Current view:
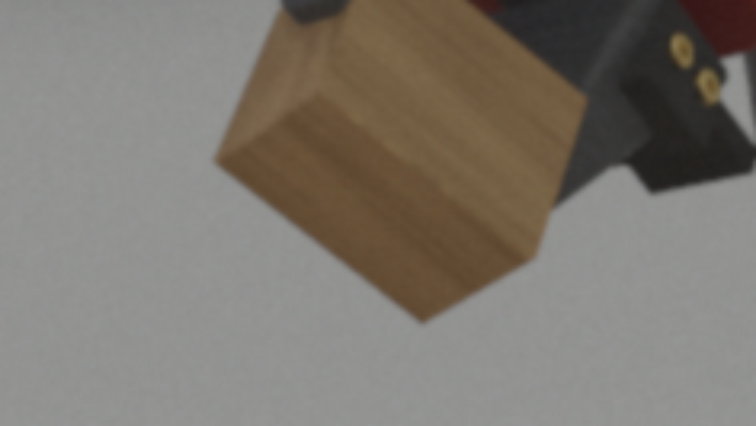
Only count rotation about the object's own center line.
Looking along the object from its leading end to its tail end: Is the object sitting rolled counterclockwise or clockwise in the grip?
counterclockwise

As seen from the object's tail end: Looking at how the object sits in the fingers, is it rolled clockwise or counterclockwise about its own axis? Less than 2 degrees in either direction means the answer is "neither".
clockwise

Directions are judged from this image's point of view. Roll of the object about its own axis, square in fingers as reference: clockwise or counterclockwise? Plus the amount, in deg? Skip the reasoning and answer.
counterclockwise, 18 degrees

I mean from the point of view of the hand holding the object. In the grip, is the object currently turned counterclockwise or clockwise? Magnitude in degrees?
clockwise, 18 degrees
